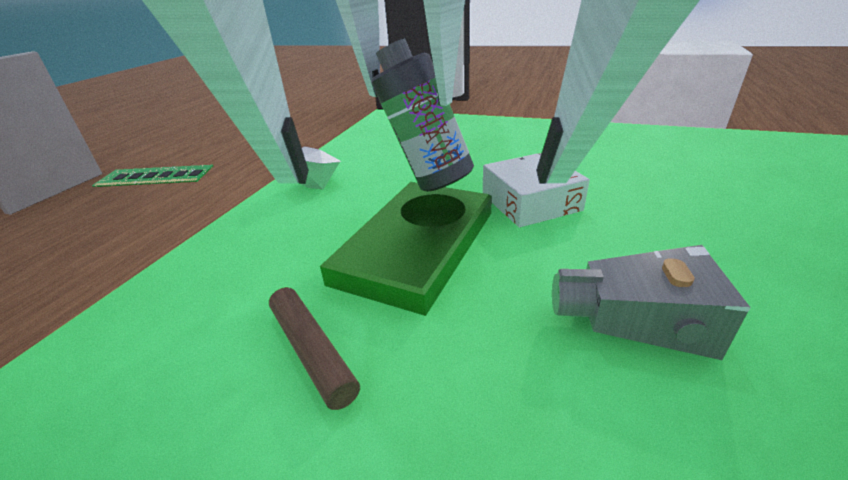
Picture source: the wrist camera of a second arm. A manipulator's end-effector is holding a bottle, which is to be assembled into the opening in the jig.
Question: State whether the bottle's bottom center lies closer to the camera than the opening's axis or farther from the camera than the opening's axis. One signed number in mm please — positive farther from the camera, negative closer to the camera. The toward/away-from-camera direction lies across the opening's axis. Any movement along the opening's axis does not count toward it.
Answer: 17.5
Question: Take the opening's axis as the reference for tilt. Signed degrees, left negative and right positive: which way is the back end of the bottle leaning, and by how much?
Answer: -21°
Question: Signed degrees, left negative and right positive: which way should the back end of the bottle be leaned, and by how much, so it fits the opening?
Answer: +21°
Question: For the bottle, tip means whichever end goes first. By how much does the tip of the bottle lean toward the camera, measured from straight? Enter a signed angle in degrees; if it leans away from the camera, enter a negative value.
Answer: 13°
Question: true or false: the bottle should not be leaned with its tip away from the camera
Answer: false
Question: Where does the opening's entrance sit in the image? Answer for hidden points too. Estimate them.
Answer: (432,209)
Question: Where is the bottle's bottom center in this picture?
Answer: (448,179)
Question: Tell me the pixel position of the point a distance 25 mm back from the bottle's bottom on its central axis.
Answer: (433,145)
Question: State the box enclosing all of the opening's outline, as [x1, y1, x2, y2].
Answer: [400, 194, 465, 226]
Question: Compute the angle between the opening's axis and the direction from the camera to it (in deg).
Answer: 60
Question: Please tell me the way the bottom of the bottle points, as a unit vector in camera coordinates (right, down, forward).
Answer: [0.41, 0.86, 0.31]
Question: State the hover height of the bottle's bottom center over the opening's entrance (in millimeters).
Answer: 12.6
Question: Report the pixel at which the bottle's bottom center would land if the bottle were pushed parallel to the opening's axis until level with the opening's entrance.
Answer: (448,196)
